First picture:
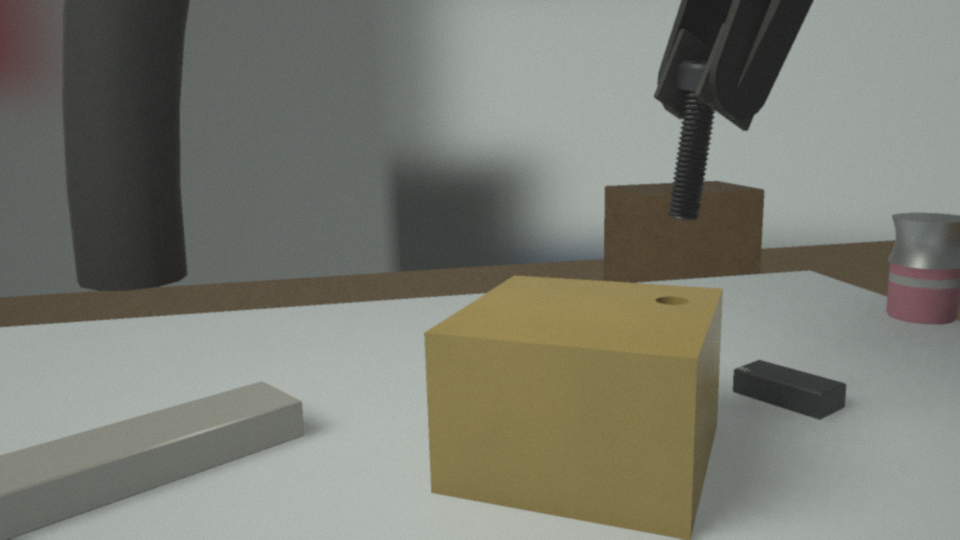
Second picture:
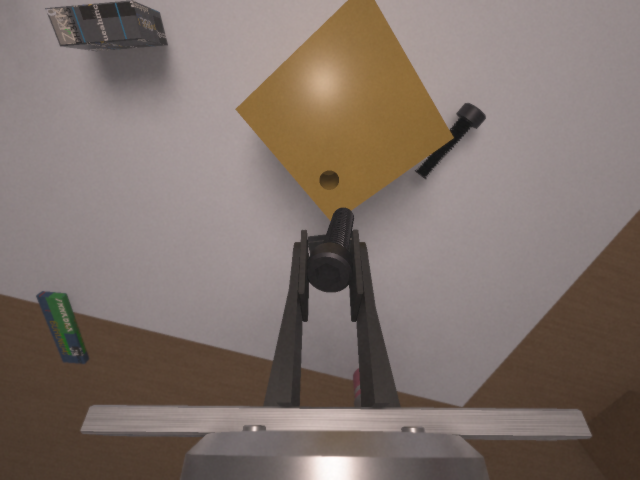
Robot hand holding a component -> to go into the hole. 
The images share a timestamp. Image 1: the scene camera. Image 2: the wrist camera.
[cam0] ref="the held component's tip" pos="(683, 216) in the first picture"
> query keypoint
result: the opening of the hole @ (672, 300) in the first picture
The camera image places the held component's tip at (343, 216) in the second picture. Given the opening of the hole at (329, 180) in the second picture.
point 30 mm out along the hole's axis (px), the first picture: (674, 205)
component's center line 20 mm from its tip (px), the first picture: (692, 154)
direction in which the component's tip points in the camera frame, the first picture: [-0.05, 0.94, 0.35]
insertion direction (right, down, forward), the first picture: [0.03, 0.98, 0.21]
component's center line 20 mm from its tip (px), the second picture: (338, 236)
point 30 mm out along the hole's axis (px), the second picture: (330, 200)
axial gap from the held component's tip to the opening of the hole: 25.1 mm
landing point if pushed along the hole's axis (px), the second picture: (340, 198)
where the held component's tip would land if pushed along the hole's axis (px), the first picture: (680, 292)
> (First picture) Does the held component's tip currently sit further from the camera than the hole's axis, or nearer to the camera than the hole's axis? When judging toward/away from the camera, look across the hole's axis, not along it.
further
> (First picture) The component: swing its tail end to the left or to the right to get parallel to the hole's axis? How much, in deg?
6° left
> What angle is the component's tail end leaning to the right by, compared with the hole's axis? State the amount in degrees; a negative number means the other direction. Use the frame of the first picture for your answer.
6
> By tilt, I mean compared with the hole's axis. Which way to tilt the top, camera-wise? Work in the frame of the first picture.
Away from the camera.
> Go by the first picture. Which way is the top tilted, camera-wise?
Toward the camera.
